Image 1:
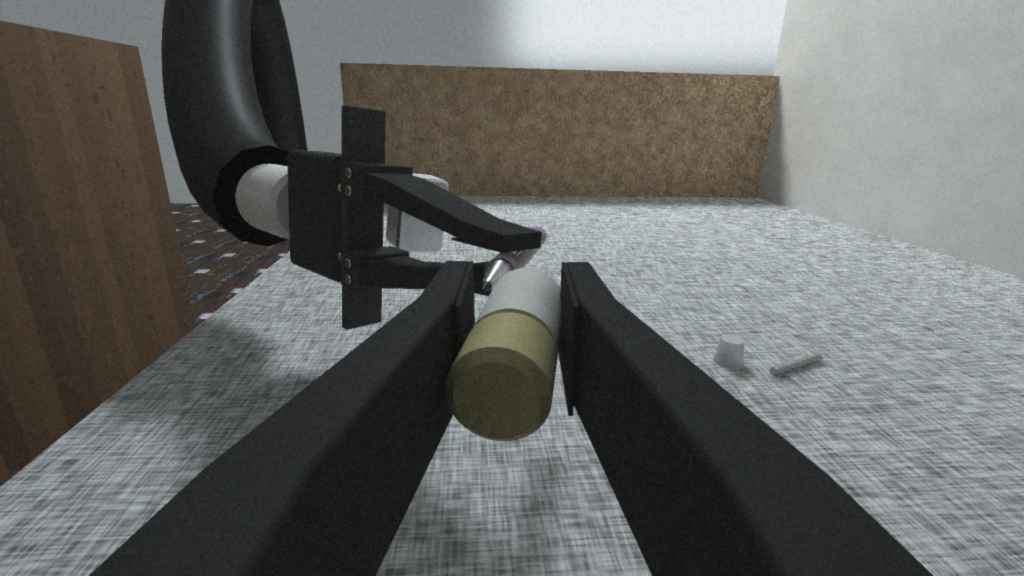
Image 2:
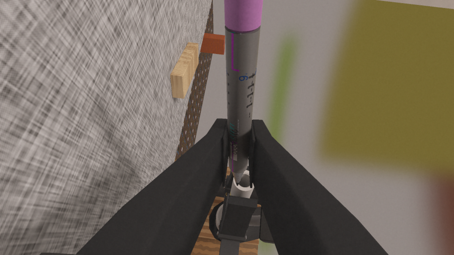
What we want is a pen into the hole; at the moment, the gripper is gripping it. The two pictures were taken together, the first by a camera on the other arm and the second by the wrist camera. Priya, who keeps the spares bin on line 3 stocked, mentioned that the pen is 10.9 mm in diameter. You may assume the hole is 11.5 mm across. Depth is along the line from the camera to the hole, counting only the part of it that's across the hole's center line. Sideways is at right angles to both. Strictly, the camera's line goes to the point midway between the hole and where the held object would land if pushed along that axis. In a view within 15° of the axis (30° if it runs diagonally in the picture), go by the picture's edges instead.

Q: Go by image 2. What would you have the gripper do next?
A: Tilt the pen's rear end 6° right, pivoting on its leading end. Move the pen 0.004 m right and 0.017 m away from the camera. Then push it straight in.
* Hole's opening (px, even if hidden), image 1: (527, 303)
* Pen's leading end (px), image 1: (482, 290)
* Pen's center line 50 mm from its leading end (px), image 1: (512, 259)
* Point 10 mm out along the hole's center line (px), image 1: (531, 289)
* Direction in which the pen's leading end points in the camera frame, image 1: [-0.19, 0.24, -0.95]
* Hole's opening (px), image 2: (244, 180)
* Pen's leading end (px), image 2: (237, 185)
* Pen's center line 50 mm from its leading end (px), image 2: (238, 138)
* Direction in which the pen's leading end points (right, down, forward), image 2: [0.02, 0.66, 0.75]
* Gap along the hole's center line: 0.025 m
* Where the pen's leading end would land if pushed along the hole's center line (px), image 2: (233, 198)
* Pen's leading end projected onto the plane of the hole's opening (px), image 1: (462, 325)
